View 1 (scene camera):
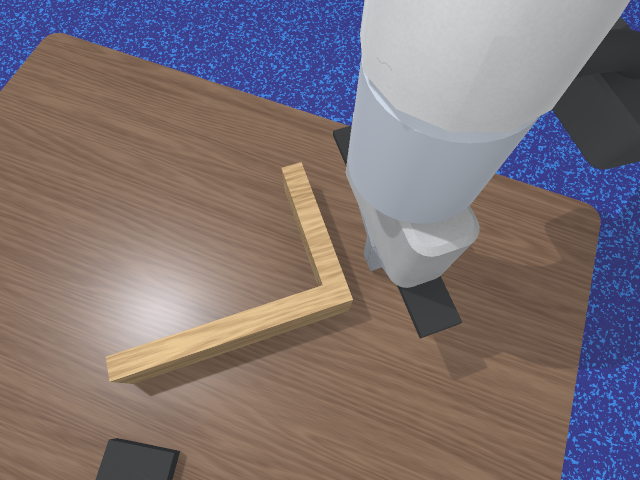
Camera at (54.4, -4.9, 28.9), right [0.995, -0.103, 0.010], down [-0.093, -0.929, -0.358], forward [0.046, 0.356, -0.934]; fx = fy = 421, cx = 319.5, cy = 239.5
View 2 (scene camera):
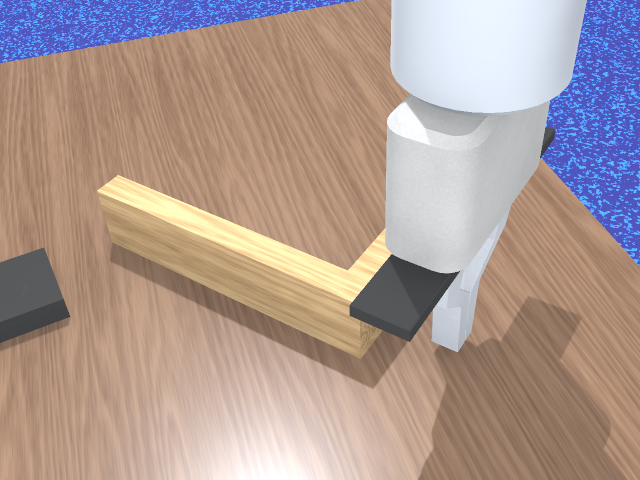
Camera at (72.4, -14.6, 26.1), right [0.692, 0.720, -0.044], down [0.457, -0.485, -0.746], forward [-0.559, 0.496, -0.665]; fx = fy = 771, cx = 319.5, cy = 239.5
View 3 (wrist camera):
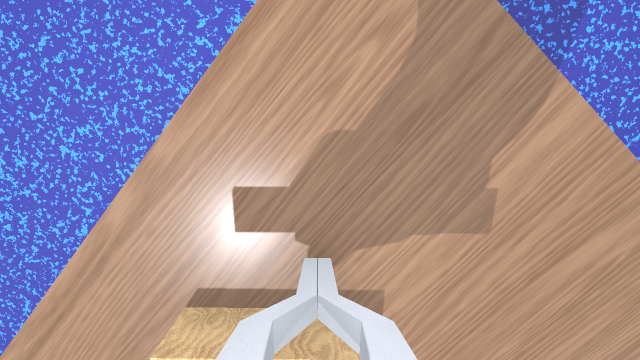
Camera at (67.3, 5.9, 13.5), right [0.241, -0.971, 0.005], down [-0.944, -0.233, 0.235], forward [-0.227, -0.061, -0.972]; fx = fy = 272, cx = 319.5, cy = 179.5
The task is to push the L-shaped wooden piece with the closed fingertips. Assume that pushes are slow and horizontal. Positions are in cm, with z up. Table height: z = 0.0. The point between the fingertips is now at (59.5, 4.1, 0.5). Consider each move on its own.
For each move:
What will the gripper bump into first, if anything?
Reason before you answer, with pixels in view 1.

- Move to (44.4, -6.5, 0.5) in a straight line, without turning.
Path of the gripper's tip: (374, 259) to (154, 447)
Height above the table: 0.5 cm to 0.5 cm
After 2.5 cm, a finger hits the L-shaped wooden piece at (337, 259).
Answer: The L-shaped wooden piece

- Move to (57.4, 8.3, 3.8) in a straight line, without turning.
Path of the gripper's tip: (374, 259) to (339, 187)
Height above the table: 0.5 cm to 3.8 cm
Nothing is in the way.
Answer: Nothing

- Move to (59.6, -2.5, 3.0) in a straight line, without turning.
Path of the gripper's tip: (374, 259) to (398, 349)
Height above the table: 0.5 cm to 3.0 cm
Nothing is in the way.
Answer: Nothing

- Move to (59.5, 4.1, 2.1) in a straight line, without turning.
Path of the gripper's tip: (374, 259) to (378, 252)
Height above the table: 0.5 cm to 2.1 cm
Nothing is in the way.
Answer: Nothing
